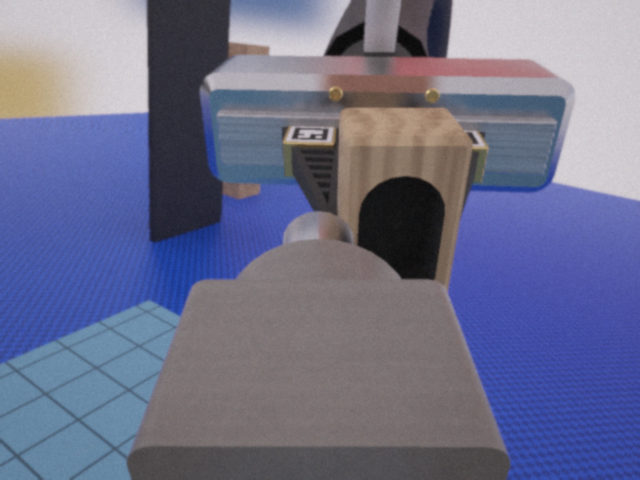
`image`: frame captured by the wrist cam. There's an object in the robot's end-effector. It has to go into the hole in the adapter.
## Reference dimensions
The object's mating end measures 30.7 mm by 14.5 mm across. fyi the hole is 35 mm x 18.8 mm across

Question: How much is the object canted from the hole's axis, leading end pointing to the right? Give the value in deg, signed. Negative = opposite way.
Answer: 0
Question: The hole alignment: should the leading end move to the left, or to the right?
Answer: Right
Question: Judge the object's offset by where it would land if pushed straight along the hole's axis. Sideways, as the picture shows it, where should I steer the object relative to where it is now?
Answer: Further right
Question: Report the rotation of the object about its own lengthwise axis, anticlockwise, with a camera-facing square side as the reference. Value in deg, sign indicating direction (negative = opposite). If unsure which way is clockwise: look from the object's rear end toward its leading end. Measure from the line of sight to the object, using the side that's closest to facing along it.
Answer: 0
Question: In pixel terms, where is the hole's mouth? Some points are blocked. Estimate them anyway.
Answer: (398, 246)
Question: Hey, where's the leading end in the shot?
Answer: (318, 271)
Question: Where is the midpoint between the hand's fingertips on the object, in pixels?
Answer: (318, 442)
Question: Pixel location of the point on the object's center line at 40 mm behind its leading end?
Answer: (318, 434)
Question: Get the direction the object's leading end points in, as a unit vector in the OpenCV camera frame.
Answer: [0.00, -0.50, 0.86]
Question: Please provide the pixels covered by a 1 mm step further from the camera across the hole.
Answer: 3.7
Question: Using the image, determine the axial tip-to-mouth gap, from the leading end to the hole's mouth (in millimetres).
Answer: 7.5 mm
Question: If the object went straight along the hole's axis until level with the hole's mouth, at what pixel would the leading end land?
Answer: (318, 251)
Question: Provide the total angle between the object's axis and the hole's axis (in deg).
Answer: 0°
